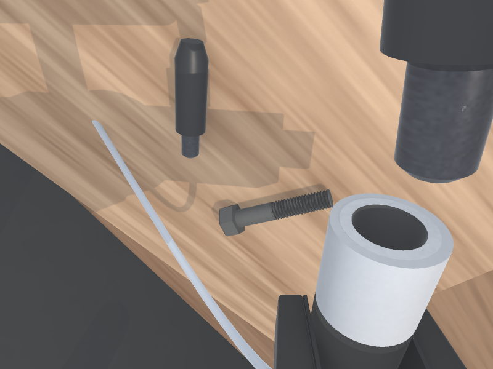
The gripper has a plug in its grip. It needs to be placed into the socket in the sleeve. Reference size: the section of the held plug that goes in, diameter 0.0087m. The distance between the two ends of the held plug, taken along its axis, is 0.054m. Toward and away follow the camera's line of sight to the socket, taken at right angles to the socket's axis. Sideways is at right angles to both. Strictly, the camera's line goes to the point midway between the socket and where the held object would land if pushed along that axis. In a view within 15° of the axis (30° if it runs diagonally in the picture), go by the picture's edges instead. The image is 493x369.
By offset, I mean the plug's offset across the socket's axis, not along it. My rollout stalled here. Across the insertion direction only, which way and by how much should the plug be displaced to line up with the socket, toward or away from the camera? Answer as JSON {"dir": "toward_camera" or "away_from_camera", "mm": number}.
{"dir": "toward_camera", "mm": 1.8}

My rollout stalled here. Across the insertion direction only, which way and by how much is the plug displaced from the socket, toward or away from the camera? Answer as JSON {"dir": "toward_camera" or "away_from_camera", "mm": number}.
{"dir": "away_from_camera", "mm": 1.8}

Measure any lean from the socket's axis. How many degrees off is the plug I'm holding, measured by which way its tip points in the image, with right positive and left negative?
6°

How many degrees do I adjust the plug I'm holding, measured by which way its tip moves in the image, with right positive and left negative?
-6°

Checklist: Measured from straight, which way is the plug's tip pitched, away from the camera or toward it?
The tip is pitched 5° away from the camera.

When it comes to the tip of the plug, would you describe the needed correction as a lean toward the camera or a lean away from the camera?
Toward
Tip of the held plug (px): (432, 169)
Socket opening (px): (388, 225)
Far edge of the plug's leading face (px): (435, 157)
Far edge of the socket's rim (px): (395, 207)
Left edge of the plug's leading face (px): (404, 164)
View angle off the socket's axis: 55°
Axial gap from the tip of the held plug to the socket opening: 8.5 mm
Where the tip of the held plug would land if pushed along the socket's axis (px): (412, 224)
